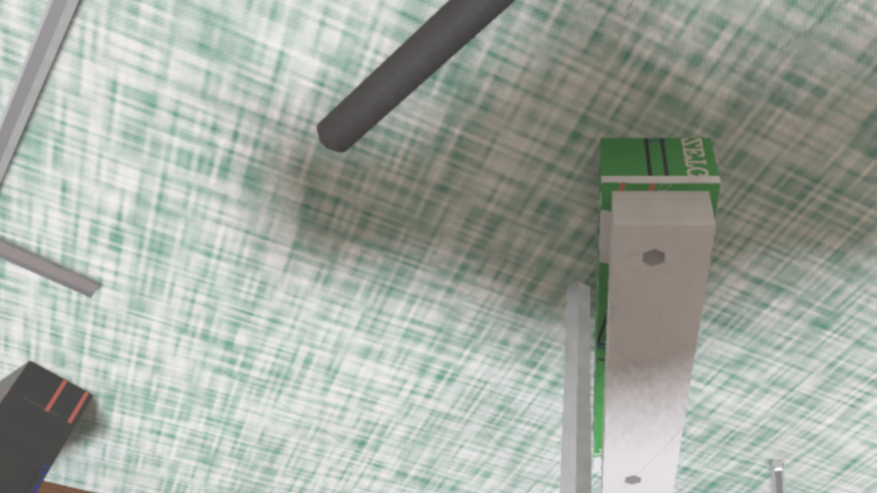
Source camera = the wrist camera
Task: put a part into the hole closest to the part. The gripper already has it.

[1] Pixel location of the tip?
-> [578, 291]
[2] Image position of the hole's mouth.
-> [653, 258]
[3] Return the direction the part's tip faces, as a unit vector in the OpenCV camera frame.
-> [0.02, -0.54, 0.84]
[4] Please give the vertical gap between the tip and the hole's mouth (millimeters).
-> 20.2
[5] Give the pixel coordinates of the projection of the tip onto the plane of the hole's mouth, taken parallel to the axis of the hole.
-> [578, 204]
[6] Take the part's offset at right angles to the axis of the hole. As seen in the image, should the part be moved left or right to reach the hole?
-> Right
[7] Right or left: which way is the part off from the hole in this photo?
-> It's off to the left.
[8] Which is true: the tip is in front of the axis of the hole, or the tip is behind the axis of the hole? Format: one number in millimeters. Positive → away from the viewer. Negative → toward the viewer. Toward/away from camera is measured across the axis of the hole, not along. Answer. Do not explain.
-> -13.2
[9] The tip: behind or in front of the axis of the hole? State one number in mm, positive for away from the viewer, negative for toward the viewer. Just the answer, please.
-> -13.2
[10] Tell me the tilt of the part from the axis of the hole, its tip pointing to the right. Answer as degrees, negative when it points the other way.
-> -0.2
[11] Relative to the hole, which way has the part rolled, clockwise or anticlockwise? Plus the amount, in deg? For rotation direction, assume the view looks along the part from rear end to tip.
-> 0.2° clockwise
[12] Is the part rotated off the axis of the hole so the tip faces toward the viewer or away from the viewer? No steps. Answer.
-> away
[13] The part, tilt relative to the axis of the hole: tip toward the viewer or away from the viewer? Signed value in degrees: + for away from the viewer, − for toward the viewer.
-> 8.9
